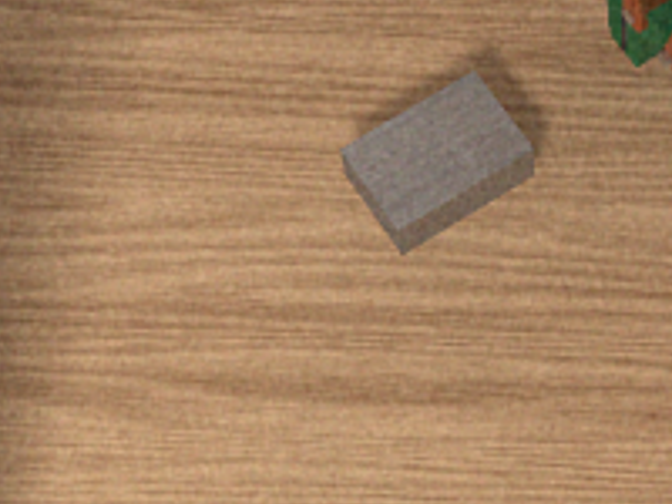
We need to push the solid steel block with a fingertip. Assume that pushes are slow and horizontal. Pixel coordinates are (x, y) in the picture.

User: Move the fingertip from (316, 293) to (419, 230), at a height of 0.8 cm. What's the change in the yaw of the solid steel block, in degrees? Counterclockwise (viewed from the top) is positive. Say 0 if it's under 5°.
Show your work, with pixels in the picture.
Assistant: In the picture, it goes mostly right.
The center of mass is at (438, 162).
The push's line passes below the center of mass.
Pushing right, below the center of mass, turns it counterclockwise.
Answer: 14
